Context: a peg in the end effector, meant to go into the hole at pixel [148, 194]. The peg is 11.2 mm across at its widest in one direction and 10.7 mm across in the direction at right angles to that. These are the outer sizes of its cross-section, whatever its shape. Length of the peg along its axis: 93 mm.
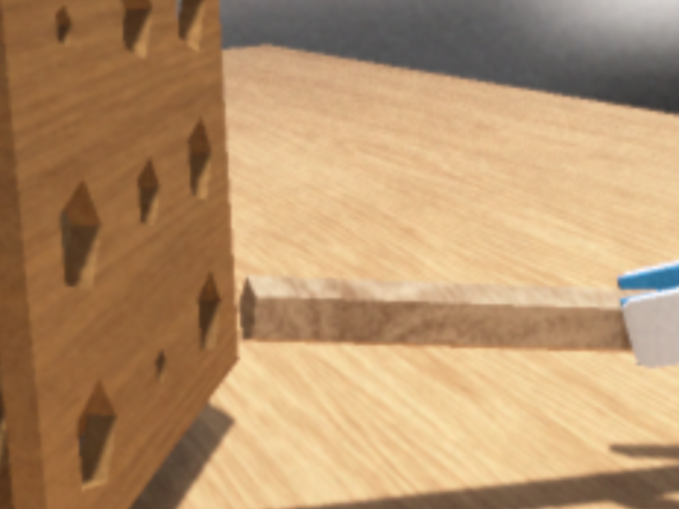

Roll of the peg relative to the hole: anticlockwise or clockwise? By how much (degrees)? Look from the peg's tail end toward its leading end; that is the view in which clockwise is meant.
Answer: clockwise, 5.2°

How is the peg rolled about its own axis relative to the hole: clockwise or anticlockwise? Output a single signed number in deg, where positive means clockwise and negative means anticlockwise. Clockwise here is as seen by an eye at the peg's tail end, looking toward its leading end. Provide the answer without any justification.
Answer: 5.2

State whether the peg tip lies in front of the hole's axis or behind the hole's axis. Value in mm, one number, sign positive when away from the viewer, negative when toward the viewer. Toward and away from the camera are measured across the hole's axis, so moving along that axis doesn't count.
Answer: 5.7

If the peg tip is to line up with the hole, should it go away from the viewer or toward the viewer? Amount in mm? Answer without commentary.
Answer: toward, 5.7 mm

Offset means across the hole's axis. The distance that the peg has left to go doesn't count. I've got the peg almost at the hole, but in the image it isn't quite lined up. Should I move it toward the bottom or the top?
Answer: top

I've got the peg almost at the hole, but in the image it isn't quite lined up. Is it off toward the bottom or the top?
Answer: bottom

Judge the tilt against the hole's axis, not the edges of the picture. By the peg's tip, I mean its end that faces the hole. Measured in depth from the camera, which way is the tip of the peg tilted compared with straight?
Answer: Toward the camera

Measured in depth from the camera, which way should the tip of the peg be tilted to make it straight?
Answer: Away from the camera
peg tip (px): [247, 310]
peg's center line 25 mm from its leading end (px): [392, 315]
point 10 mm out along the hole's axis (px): [206, 193]
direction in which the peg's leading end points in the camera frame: [-0.99, -0.04, -0.11]
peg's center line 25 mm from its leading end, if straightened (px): [402, 315]
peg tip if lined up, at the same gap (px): [239, 193]
